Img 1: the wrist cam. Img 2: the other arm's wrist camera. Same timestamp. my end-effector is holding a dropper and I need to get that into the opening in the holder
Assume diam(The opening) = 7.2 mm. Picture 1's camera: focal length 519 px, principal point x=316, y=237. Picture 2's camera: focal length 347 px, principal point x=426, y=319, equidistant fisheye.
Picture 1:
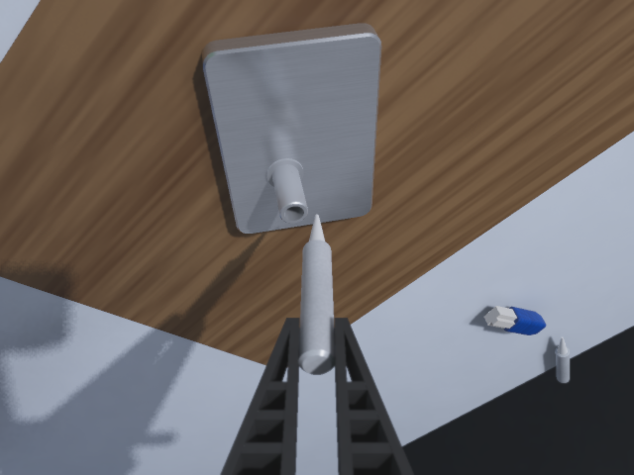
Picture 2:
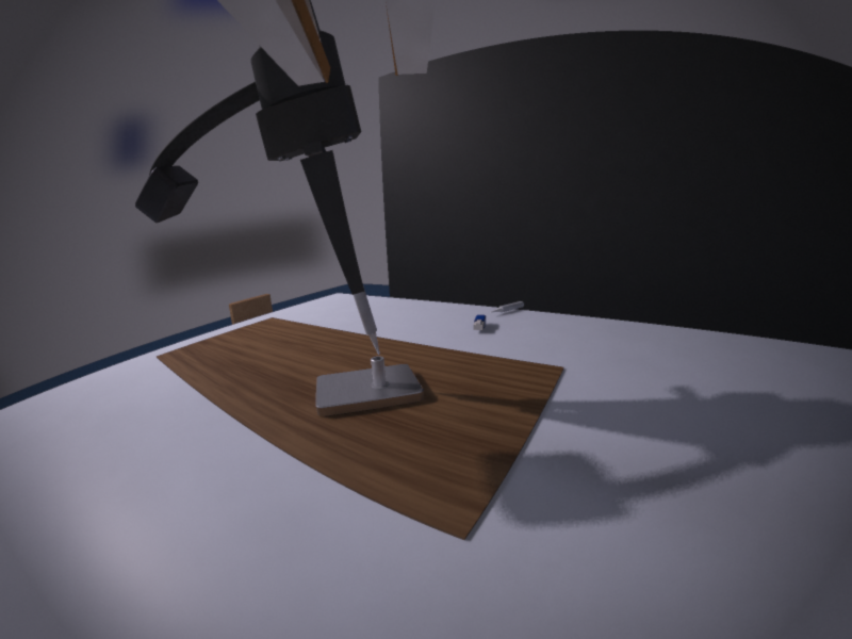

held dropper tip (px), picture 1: x=316, y=215
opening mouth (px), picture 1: x=294, y=213
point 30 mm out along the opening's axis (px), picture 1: x=308, y=277
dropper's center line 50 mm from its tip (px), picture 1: x=316, y=308
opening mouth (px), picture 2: x=377, y=358
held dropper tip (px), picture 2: x=379, y=354
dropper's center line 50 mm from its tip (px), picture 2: x=361, y=299
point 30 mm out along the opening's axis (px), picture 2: x=373, y=321
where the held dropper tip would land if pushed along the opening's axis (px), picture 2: x=379, y=354
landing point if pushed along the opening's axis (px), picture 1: x=316, y=215
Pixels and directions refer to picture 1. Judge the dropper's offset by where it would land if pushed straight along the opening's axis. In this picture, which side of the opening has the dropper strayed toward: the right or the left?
It has strayed toward the right.
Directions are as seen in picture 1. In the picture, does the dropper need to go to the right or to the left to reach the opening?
It needs to go to the left.
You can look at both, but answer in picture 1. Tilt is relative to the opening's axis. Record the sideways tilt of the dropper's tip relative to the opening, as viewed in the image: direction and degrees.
Right, 8°
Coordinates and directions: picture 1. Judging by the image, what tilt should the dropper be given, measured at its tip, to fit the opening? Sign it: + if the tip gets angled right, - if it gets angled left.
-8°
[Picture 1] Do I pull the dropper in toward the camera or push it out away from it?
Pull it in toward the camera, 4 mm.
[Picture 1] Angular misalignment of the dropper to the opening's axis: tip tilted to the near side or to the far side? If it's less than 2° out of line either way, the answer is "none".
far side
